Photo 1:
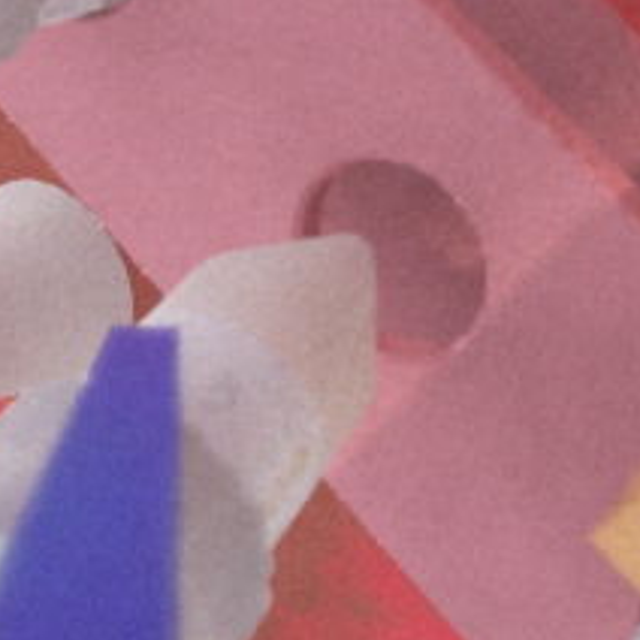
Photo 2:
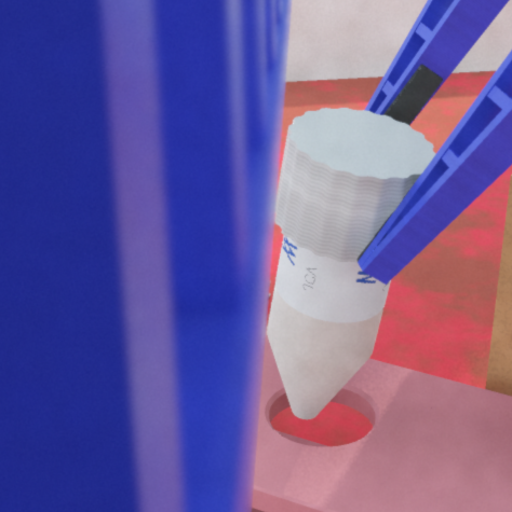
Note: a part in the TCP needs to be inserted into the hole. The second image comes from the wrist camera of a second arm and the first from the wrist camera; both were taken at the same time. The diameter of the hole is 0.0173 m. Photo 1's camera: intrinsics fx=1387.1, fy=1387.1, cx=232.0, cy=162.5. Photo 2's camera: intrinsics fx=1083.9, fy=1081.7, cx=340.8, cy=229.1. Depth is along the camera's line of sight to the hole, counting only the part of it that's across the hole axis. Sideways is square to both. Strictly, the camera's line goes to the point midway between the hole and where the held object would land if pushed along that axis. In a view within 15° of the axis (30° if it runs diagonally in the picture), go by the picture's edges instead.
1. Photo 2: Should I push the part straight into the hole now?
Not yet. Swing the part's rear end 8 deg left and 5 deg away from the camera, pivoting on its tip. Move the part 0.003 m right and 0.001 m away from the camera. Then push it straight in.
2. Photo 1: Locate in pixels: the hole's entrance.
(386, 262)
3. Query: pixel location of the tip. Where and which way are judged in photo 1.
(352, 255)
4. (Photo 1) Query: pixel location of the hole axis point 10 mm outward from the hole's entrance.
(323, 306)
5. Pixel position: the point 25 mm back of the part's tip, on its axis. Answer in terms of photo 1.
(208, 424)
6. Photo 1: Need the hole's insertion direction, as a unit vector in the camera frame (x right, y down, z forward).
[0.57, -0.28, 0.77]
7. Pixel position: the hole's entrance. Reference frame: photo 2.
(322, 411)
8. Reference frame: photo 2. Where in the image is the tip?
(304, 410)
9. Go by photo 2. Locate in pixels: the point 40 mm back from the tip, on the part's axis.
(350, 198)
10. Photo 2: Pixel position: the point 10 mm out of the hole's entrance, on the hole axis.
(324, 359)
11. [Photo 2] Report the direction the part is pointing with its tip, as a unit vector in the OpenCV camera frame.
[-0.18, 0.84, 0.51]
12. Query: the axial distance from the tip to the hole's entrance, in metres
0.001 m
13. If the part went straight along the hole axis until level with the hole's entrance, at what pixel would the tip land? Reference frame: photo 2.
(304, 413)
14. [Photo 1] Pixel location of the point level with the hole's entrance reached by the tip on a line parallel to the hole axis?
(355, 253)
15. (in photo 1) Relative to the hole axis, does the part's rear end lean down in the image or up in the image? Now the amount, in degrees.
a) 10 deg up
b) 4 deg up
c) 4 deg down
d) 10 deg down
d
